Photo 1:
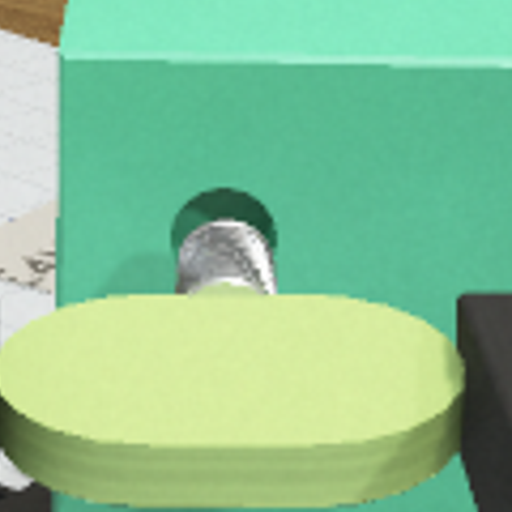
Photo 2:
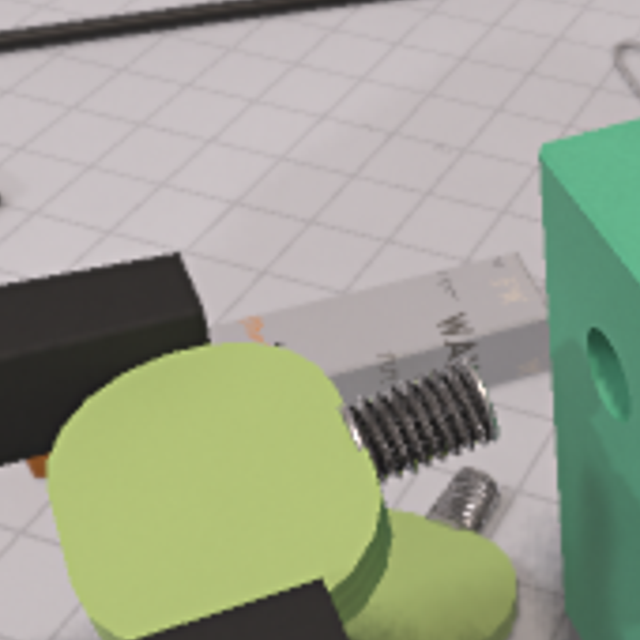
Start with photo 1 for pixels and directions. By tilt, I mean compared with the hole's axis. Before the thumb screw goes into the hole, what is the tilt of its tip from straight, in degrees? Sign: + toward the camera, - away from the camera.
+4°

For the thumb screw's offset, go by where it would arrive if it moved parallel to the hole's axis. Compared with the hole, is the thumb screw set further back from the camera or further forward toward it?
Further forward

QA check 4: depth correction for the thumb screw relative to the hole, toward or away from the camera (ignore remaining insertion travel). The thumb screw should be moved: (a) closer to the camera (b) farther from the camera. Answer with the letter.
b

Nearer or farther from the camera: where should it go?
farther
